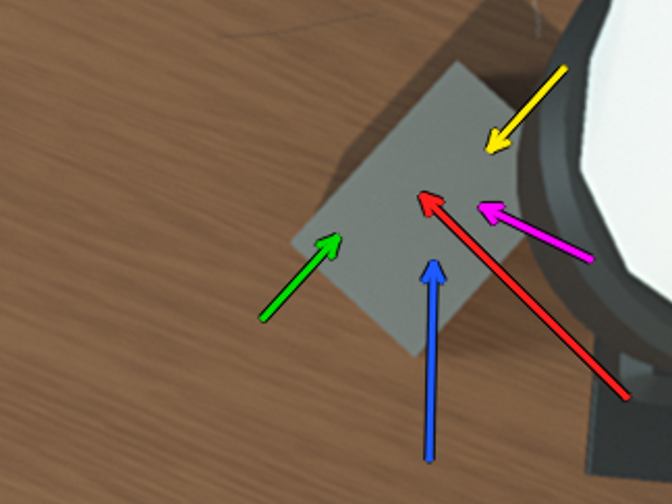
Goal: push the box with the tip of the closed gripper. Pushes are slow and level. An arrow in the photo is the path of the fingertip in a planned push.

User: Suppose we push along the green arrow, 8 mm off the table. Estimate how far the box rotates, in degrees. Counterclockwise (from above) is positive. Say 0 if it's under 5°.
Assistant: -18
